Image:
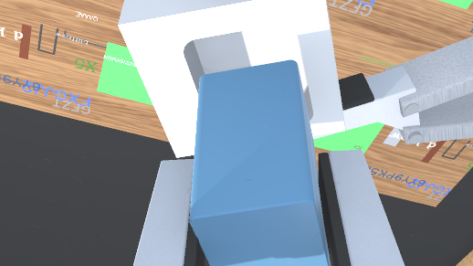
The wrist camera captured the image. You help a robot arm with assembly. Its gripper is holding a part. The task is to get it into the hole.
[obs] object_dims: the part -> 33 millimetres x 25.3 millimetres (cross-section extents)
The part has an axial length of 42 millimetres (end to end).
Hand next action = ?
It's lined up and straight, so push it straight in.
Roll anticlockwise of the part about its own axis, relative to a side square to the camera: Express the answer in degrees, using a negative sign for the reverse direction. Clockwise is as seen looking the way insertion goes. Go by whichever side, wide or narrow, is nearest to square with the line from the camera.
9
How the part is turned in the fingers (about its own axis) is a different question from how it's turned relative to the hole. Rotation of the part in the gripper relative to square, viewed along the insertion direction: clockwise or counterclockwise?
Counterclockwise
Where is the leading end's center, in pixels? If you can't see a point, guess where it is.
(259, 111)
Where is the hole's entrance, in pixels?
(251, 85)
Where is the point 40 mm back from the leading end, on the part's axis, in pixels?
(265, 245)
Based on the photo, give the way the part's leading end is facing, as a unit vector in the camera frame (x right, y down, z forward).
[-0.04, -0.63, 0.78]
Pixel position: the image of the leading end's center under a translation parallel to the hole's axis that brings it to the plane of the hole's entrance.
(258, 86)
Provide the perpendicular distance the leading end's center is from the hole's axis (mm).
1.9 mm
